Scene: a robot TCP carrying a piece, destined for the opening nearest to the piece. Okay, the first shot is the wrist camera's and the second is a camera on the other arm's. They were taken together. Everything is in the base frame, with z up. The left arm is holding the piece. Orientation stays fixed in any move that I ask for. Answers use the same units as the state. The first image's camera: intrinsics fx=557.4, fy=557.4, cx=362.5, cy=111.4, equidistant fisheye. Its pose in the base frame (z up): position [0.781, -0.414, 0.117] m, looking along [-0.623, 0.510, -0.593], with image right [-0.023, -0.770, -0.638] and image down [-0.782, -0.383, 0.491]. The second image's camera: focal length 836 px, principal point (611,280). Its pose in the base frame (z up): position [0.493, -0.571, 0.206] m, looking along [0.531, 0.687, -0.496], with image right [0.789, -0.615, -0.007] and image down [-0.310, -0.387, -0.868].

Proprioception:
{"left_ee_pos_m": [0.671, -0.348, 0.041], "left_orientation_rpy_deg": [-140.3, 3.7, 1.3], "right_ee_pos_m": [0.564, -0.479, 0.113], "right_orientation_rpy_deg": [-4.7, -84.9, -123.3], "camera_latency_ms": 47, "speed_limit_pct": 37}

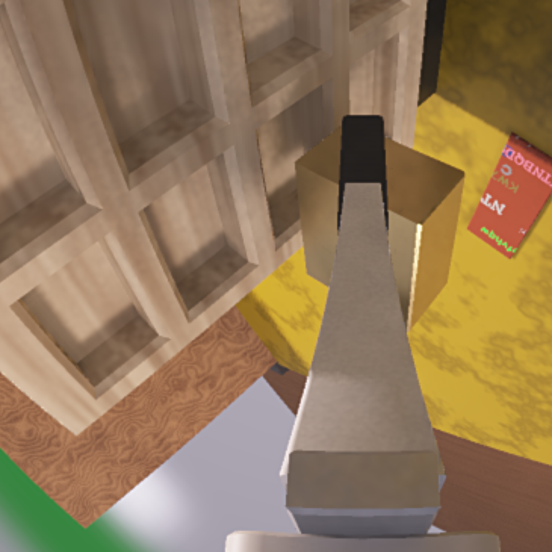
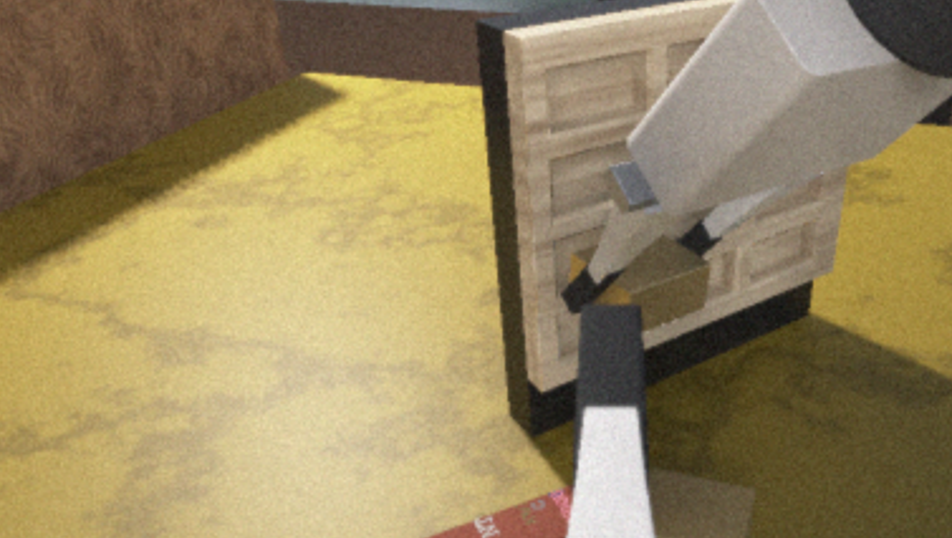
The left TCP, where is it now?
[0.671, -0.348, 0.041]
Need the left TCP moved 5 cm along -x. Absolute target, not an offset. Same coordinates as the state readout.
[0.621, -0.348, 0.041]
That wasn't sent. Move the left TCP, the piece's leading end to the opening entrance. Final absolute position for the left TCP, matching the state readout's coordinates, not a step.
[0.675, -0.338, 0.039]
